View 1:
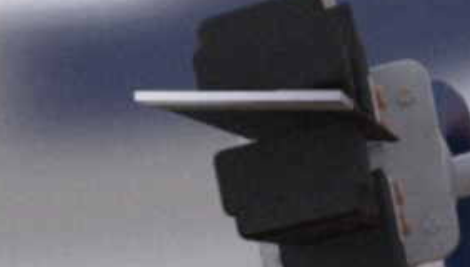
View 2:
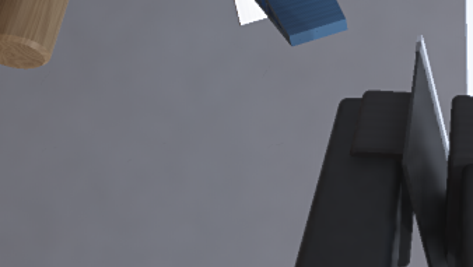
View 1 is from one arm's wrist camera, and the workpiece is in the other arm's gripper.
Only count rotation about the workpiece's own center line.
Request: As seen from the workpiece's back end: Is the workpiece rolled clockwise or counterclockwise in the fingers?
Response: counterclockwise
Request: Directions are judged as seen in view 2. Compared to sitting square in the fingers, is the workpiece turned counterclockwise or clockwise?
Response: counterclockwise
